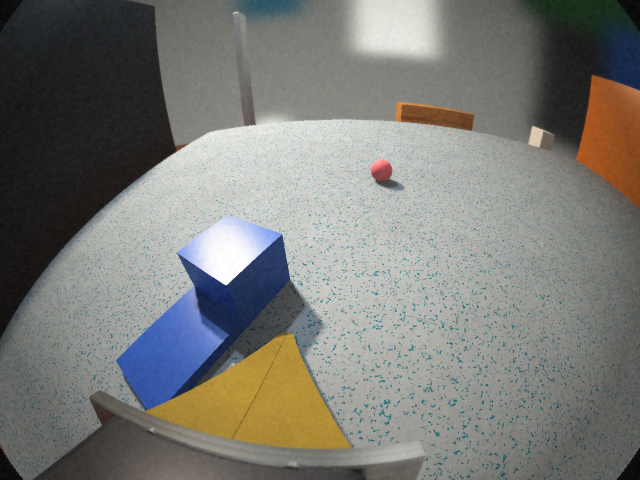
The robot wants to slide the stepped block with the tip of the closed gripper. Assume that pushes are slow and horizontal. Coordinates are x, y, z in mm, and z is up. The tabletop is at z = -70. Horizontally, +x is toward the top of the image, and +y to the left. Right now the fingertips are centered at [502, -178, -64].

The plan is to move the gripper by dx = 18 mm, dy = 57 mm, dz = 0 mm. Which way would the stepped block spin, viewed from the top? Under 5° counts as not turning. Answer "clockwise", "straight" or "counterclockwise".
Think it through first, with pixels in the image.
The push goes from [287, 337] to [208, 308].
In the image, it goes mostly left.
The center of mass is at [218, 288]. Projected to the push's height, it's at [223, 297].
The push's line passes below the center of mass.
Pushing left, below the center of mass, turns it clockwise.
Answer: clockwise

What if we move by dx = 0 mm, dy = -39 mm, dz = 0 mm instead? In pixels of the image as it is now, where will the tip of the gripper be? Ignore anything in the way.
[356, 335]

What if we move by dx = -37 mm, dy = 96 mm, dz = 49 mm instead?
[85, 326]

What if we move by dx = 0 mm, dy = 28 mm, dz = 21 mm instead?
[230, 315]

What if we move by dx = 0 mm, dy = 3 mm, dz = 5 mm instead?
[280, 332]

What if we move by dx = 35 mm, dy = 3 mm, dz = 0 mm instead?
[287, 290]
